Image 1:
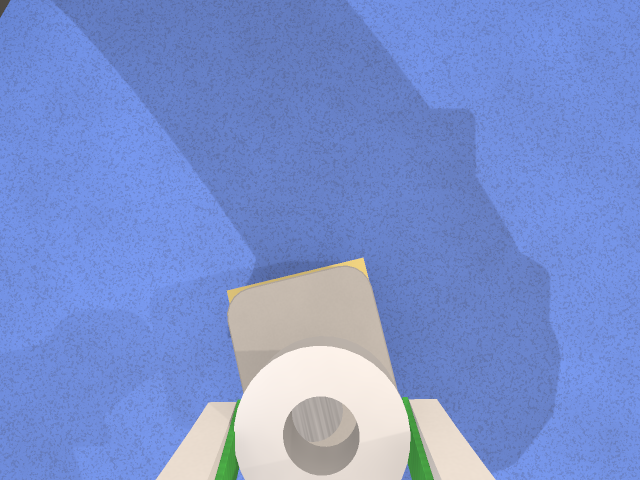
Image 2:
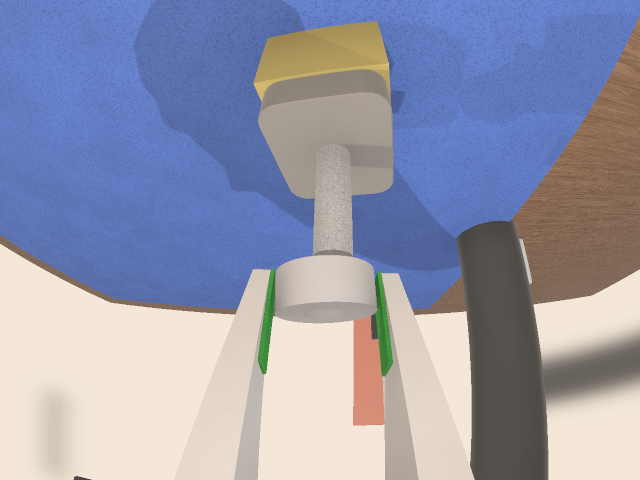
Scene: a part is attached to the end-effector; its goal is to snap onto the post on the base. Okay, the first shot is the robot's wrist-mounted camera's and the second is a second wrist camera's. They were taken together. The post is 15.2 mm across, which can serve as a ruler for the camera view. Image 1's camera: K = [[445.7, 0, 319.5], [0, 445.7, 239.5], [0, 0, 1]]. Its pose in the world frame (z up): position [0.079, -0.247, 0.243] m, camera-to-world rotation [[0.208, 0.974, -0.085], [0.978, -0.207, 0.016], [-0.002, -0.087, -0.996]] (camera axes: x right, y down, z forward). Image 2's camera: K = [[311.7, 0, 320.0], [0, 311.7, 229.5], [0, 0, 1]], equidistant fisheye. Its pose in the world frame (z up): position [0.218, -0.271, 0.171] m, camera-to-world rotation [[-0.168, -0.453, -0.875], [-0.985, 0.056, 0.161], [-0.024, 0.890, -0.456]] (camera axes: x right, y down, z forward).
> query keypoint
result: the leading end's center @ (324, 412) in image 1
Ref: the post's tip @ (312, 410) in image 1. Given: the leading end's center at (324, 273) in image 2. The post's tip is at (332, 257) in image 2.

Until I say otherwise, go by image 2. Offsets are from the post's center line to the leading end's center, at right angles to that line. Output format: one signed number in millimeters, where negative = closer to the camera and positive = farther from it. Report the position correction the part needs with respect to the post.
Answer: -1.1
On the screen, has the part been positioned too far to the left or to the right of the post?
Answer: It has been positioned too far to the left.
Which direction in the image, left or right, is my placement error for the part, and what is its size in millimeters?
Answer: Left, 3.0 mm
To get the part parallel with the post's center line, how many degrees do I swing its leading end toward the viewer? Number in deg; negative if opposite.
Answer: 0
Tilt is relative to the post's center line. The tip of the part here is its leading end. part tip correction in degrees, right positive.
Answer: 3
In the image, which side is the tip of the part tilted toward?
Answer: Left
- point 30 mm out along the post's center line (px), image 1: (309, 458)
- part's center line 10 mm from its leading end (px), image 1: (322, 426)
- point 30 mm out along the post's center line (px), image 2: (331, 337)
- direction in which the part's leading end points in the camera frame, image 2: [-0.03, -0.89, 0.46]
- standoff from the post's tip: 5.9 mm
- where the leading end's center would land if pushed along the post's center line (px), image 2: (324, 258)
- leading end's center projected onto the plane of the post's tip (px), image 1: (324, 405)
